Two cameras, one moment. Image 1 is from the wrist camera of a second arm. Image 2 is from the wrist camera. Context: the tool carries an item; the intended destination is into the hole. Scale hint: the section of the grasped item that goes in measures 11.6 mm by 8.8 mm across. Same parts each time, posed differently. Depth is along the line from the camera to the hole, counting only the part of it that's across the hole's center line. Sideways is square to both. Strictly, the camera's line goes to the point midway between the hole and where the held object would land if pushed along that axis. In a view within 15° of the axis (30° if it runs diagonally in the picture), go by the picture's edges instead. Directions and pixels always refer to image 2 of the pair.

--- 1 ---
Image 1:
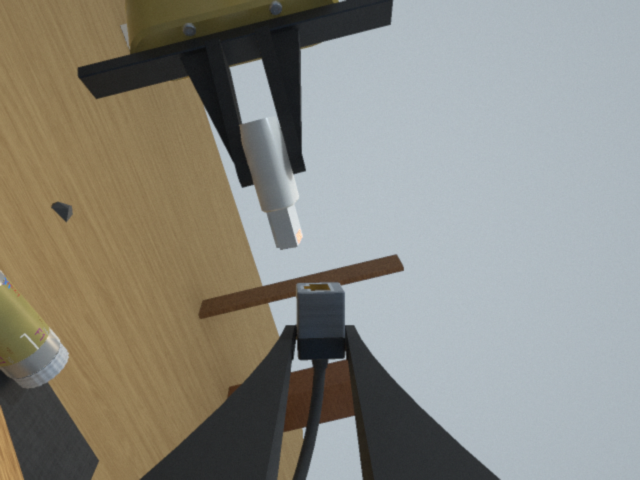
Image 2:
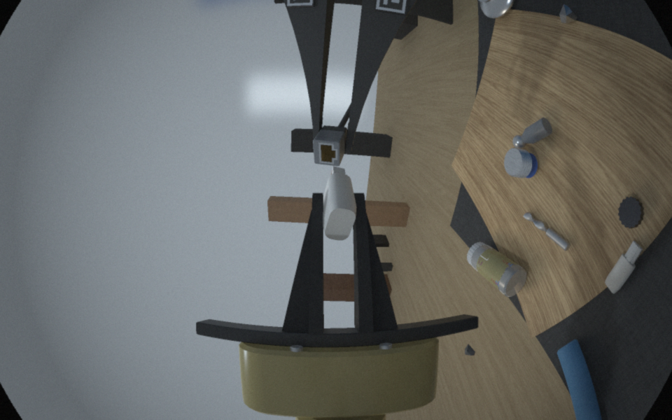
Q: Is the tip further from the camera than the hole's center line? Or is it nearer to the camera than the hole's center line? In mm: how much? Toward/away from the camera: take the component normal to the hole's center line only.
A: Further, 1.2 mm
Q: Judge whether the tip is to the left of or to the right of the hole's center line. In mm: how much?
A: Right, 10.9 mm

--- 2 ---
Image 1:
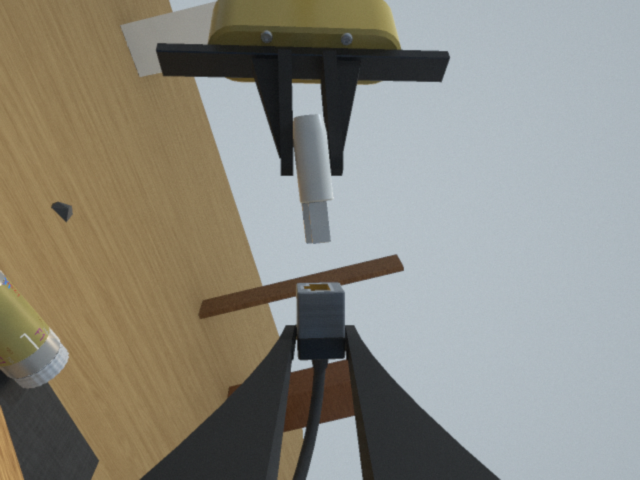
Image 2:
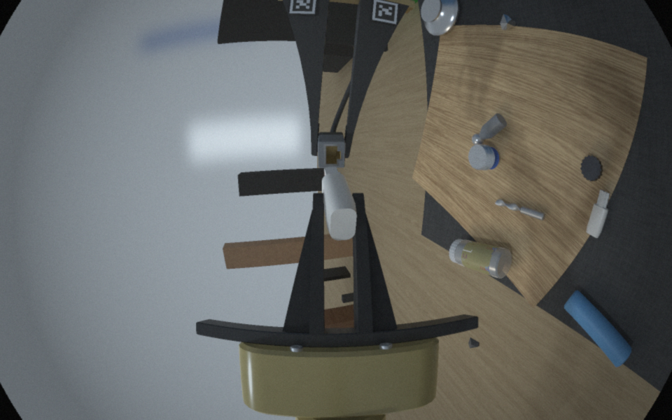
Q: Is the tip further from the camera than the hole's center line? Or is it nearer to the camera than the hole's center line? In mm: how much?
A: Further, 6.7 mm
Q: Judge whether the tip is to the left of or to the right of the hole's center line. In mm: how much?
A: Left, 1.4 mm
